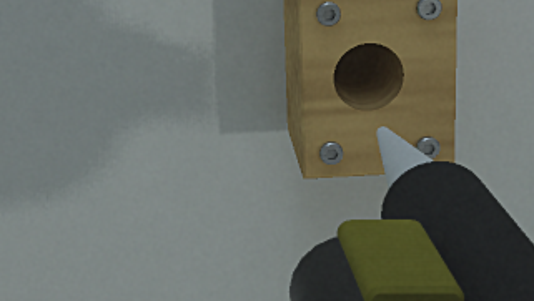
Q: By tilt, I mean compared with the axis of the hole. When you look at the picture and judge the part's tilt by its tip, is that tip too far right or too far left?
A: The tip is too far left.
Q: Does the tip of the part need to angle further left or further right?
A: Further right
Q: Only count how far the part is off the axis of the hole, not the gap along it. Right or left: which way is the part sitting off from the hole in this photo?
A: left
